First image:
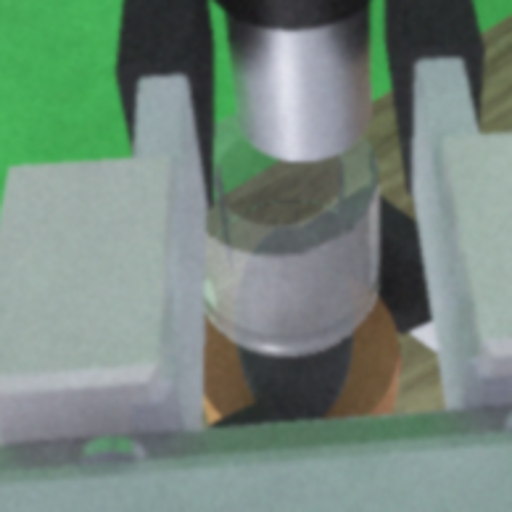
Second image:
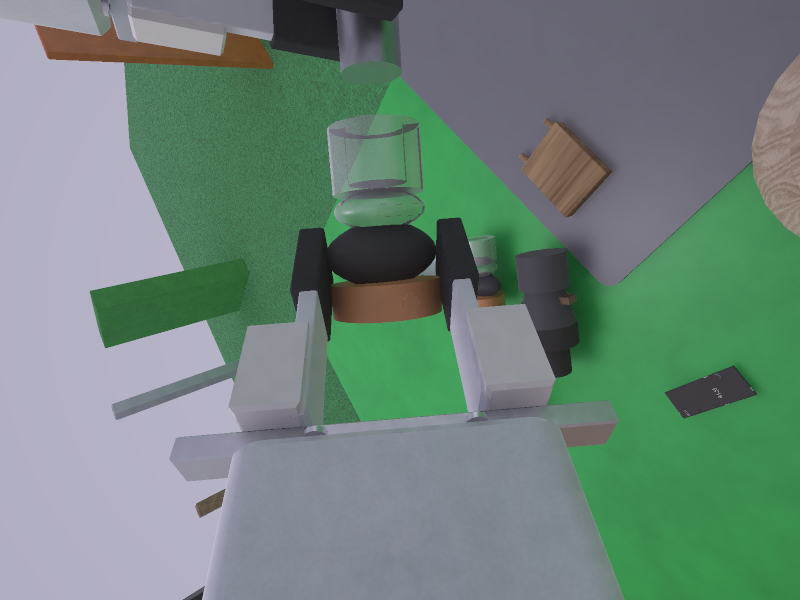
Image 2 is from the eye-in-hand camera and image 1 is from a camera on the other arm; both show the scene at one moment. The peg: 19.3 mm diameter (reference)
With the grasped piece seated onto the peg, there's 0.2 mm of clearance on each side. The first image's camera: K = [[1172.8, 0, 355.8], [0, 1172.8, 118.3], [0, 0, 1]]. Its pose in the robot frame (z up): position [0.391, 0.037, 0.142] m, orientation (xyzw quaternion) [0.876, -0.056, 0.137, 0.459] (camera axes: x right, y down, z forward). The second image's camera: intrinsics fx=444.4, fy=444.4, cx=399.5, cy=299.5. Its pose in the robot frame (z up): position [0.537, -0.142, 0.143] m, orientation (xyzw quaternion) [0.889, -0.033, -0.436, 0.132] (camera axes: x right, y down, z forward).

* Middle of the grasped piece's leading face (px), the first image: [279, 174]
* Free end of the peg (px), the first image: [304, 110]
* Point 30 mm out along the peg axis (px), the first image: [312, 236]
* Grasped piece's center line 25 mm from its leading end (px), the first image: [288, 268]
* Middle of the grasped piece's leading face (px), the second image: [373, 127]
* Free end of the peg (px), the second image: [371, 73]
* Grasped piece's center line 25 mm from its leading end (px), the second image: [379, 204]
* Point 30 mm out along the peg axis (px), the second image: [378, 170]
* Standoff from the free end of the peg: 15.3 mm
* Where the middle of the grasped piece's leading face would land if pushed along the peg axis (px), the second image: [369, 79]
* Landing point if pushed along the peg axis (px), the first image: [272, 106]

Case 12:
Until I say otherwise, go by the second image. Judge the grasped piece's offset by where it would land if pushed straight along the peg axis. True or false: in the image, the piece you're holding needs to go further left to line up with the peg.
False

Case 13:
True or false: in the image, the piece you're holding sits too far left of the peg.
True

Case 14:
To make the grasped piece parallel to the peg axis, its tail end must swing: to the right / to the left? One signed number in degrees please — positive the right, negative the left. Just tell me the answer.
-1

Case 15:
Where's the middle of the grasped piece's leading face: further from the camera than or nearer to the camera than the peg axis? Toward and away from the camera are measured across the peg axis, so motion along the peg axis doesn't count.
Further

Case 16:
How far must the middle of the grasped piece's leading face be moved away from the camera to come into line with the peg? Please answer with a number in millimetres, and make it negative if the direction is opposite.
-4.6

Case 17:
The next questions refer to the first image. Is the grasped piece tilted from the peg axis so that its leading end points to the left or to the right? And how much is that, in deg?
0 degrees

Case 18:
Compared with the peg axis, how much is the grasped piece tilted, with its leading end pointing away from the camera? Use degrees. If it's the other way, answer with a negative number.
-1
